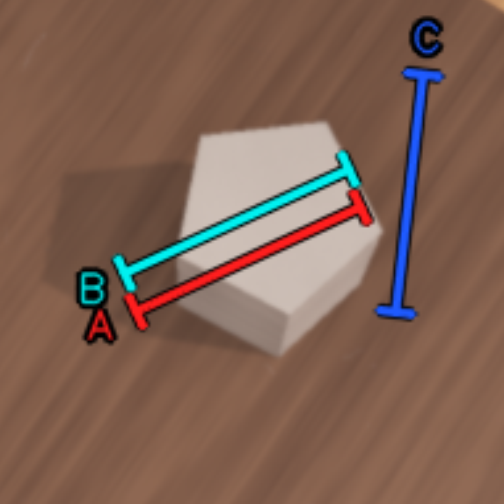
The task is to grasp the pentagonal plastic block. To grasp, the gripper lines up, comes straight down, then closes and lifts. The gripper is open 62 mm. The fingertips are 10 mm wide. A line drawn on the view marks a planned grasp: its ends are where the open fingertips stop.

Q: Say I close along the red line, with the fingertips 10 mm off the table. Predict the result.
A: It's held firmly, and lifts cleanly.
